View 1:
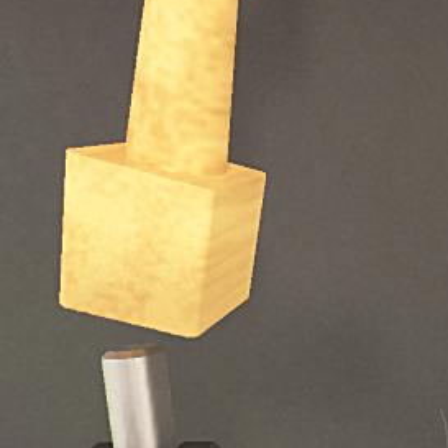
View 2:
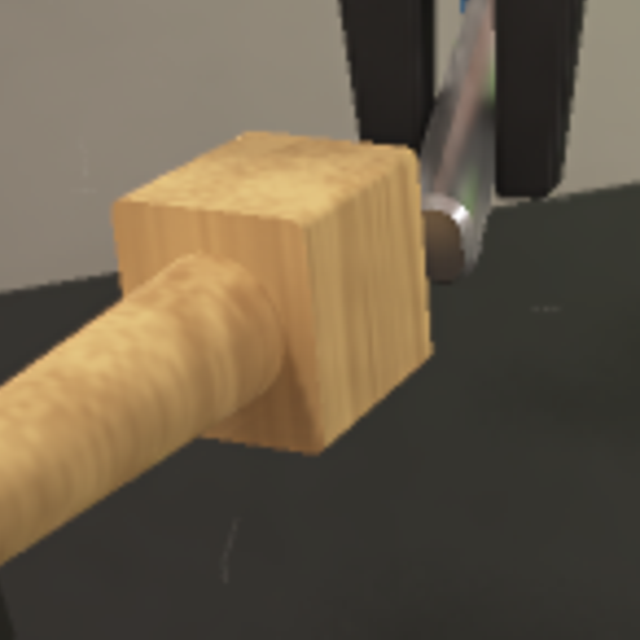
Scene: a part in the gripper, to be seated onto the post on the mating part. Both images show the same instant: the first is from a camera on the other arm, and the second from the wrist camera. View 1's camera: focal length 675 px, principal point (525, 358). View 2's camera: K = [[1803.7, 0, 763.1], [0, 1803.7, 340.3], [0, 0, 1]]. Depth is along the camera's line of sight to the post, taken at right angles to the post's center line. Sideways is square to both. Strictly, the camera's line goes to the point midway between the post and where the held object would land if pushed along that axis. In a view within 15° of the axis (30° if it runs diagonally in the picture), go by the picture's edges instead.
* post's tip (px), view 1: (133, 347)
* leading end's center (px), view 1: (163, 301)
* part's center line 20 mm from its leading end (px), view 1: (176, 167)
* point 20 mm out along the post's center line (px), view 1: (117, 217)
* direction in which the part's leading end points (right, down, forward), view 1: [-0.27, 0.90, 0.34]
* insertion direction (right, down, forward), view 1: [0.02, 0.98, 0.17]
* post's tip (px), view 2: (436, 245)
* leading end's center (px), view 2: (338, 246)
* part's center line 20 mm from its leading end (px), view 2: (223, 325)
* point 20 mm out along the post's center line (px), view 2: (404, 361)
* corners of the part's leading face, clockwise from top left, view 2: (241, 128), (418, 147), (433, 361), (264, 338)
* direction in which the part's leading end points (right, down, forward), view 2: [0.28, -0.38, 0.88]
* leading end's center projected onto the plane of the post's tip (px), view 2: (353, 206)
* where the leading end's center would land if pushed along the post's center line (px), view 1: (169, 350)
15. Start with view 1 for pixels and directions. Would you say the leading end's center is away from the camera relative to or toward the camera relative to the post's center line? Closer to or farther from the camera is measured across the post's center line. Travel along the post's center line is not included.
toward
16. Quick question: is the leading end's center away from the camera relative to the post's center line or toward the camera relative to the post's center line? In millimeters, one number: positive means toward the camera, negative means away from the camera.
7.6
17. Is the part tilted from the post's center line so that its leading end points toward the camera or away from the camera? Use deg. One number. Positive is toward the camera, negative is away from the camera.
-17
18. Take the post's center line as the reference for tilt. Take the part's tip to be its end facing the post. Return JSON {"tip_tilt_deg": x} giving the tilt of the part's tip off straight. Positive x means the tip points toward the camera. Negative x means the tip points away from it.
{"tip_tilt_deg": -17}
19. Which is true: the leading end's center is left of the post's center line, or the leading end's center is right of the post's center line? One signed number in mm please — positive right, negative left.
4.8
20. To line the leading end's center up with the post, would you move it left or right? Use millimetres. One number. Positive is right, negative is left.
-4.8
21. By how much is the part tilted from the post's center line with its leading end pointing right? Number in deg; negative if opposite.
-10
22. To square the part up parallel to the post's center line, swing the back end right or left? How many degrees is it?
10 degrees left
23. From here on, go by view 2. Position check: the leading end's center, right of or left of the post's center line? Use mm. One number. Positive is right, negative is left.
-8.8
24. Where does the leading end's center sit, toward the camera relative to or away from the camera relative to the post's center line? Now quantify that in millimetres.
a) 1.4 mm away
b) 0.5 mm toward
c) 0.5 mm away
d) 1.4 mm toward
d
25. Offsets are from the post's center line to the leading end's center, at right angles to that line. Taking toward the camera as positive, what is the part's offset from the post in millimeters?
1.4 mm
